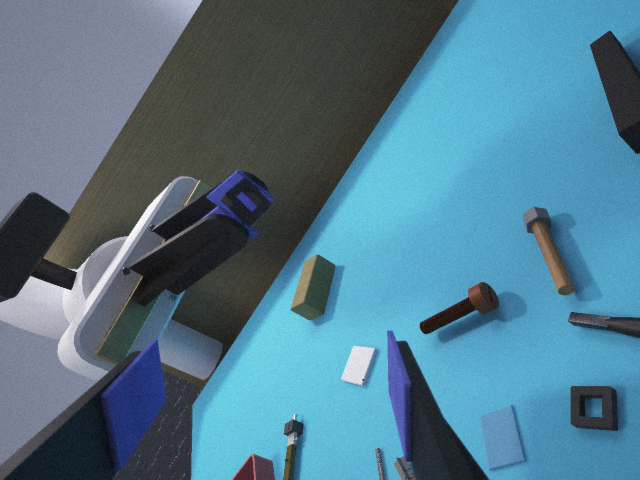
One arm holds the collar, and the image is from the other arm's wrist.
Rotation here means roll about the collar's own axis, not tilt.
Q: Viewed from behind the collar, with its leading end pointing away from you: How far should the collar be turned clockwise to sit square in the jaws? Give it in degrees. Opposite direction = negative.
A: 17

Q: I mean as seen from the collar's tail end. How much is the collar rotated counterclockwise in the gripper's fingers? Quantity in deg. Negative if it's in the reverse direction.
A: 17

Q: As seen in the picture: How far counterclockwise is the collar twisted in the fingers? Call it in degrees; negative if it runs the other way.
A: -17
